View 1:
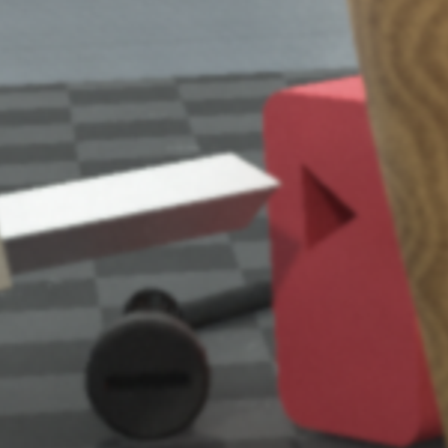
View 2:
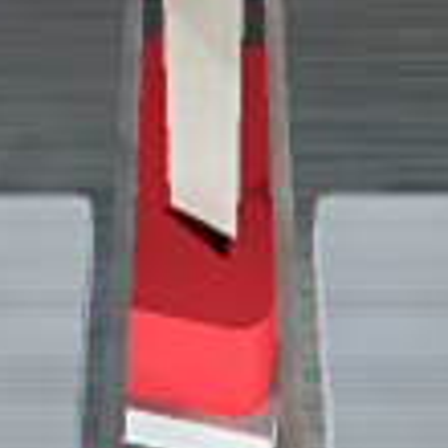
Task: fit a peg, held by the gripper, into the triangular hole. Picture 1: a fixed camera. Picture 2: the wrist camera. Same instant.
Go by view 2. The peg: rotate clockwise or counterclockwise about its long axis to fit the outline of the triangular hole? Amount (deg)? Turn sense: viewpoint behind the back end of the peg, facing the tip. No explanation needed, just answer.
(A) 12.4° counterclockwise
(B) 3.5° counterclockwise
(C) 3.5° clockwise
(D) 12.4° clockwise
D

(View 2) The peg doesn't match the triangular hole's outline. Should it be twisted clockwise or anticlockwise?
clockwise

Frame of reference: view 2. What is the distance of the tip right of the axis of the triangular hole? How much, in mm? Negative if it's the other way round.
0.4

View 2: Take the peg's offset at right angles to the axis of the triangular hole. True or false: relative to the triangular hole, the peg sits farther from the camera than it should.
False

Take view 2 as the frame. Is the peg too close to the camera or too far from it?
Too close
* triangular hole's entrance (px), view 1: [321, 210]
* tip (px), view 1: [252, 188]
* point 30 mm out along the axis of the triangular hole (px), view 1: [127, 251]
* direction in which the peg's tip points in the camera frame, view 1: [0.66, -0.24, 0.71]
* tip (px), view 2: [214, 204]
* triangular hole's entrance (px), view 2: [210, 217]
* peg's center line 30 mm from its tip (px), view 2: [214, 44]
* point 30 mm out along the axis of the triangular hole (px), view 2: [211, 68]
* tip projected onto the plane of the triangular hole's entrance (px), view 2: [213, 247]
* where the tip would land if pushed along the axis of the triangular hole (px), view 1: [312, 176]

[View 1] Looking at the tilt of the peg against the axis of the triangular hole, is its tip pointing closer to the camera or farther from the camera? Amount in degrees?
farther, 0.1°
